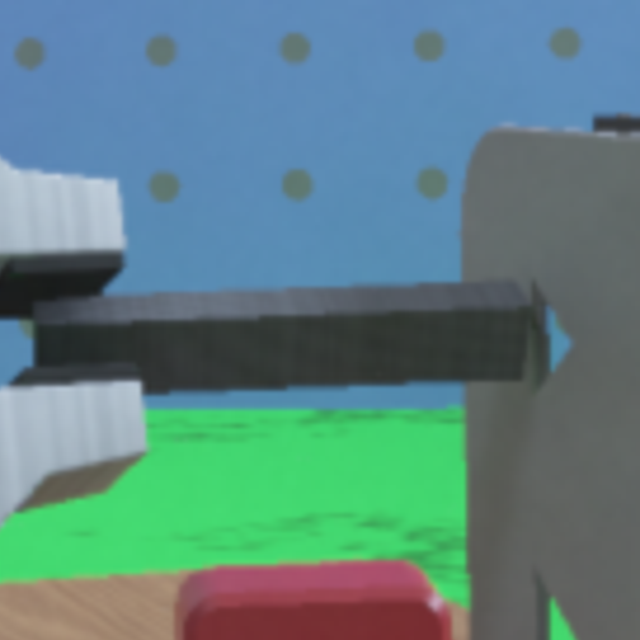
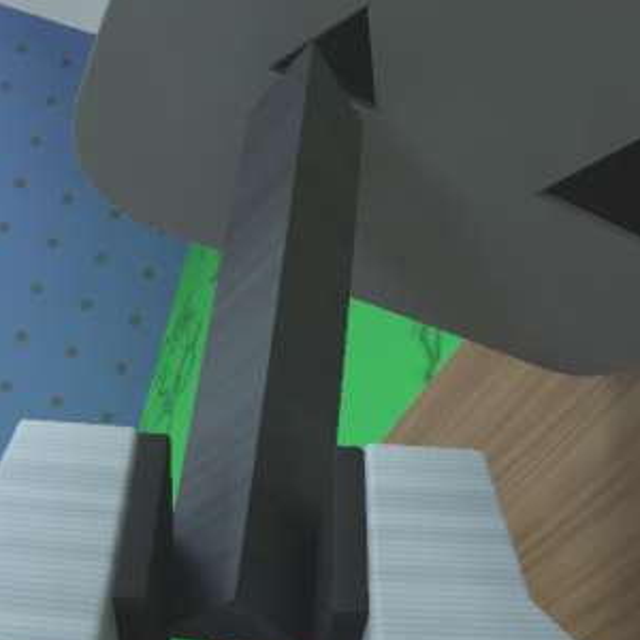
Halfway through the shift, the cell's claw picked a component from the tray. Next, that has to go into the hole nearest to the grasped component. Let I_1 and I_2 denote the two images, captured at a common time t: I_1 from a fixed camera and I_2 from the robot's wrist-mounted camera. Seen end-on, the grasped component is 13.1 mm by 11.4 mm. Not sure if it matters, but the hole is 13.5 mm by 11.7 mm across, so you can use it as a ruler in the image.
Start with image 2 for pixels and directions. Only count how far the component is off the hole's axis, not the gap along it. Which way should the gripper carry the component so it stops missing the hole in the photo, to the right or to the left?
It should carry it to the right.
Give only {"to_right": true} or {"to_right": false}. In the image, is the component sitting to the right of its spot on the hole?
{"to_right": false}
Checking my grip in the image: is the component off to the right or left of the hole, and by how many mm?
Left, 3 mm
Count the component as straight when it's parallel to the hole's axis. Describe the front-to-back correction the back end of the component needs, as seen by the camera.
Leaning toward the camera
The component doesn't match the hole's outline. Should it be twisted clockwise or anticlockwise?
clockwise
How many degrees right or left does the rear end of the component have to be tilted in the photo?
5.2° right.
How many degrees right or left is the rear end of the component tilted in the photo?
5.2° left.
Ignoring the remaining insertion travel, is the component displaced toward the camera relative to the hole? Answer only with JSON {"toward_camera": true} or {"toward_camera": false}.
{"toward_camera": false}
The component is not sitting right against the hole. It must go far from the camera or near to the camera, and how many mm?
Near to the camera, by 3 mm.
